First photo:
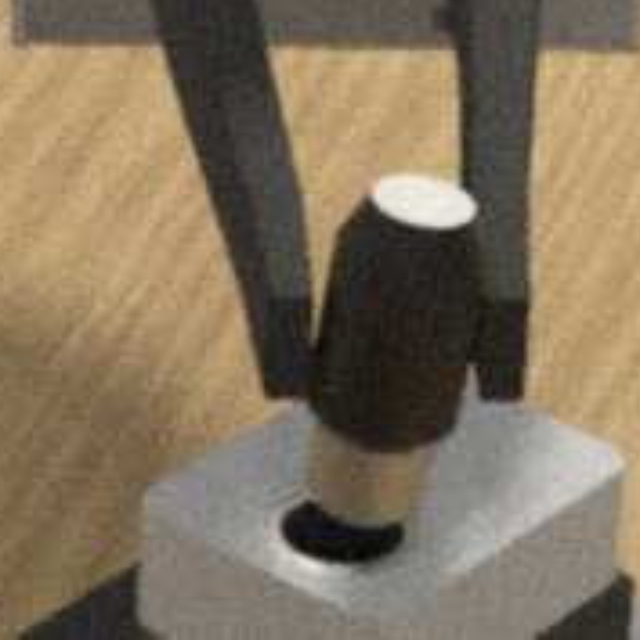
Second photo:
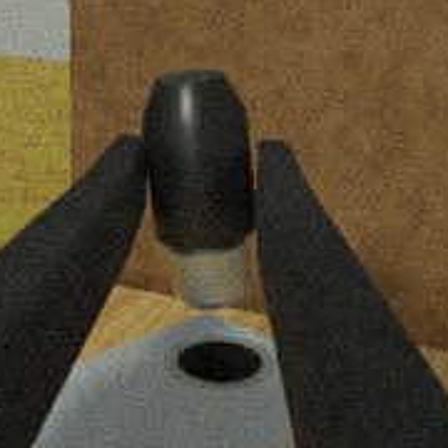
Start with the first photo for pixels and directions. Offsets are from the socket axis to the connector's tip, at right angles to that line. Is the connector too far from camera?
No
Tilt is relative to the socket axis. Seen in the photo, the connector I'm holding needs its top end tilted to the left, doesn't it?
Yes
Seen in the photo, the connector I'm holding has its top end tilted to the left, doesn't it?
No
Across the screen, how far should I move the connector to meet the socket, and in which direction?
2.2 mm to the left
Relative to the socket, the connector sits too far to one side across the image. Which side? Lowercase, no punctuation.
right
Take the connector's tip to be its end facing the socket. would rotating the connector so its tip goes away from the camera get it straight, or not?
yes
